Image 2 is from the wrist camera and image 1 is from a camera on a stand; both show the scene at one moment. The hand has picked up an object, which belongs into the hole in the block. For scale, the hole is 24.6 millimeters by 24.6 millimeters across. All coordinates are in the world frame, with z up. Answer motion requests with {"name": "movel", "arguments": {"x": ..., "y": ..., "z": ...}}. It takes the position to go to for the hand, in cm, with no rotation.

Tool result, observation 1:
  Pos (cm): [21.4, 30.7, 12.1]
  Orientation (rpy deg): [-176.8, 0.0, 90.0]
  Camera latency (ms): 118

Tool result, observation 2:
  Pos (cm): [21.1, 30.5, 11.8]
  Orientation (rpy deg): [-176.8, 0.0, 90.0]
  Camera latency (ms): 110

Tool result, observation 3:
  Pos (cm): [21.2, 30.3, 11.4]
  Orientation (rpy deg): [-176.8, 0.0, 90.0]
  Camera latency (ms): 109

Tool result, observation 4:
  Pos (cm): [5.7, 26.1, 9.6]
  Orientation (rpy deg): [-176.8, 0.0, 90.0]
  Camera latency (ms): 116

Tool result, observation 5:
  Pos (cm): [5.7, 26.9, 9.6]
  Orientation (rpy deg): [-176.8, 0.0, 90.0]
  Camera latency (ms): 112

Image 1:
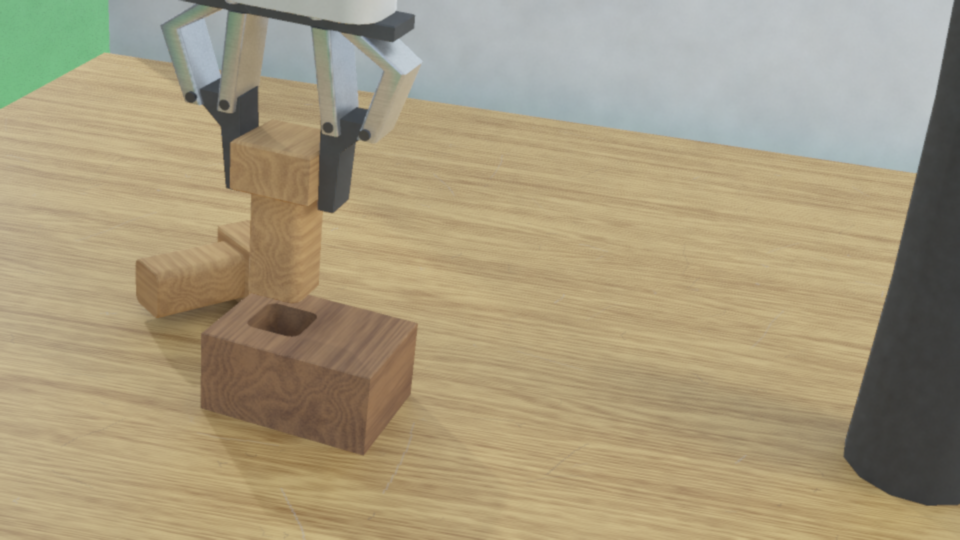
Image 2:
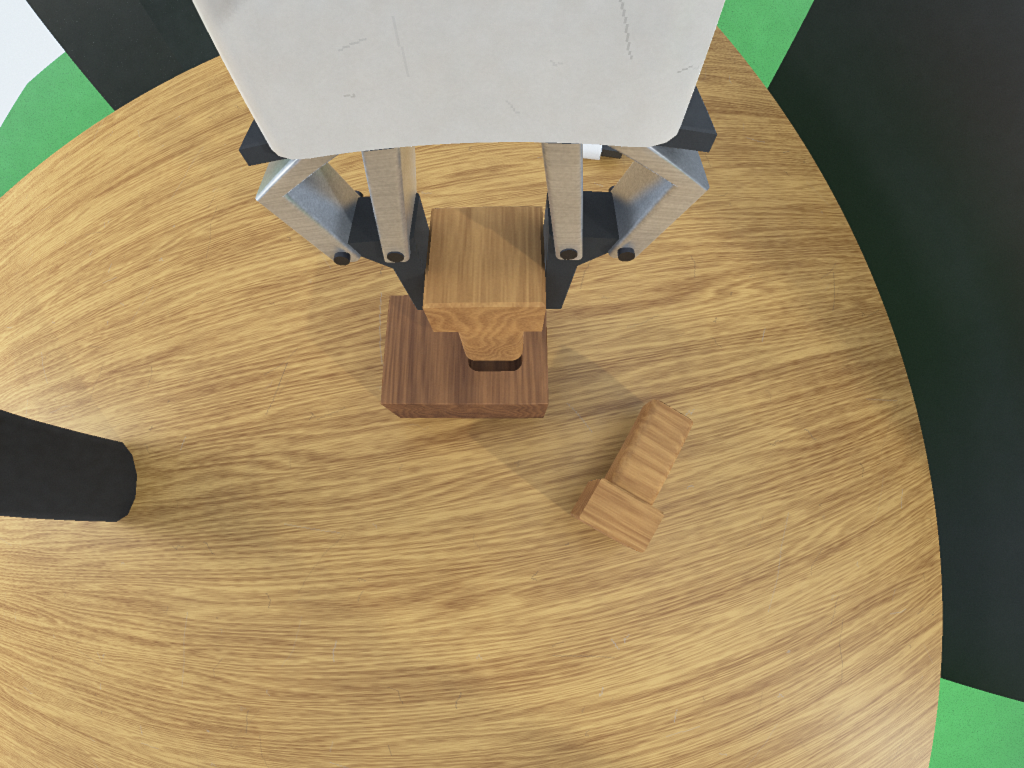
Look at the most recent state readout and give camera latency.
112 ms
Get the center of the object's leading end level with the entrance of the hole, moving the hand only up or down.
{"name": "movel", "arguments": {"x": 5.7, "y": 26.9, "z": 8.1}}
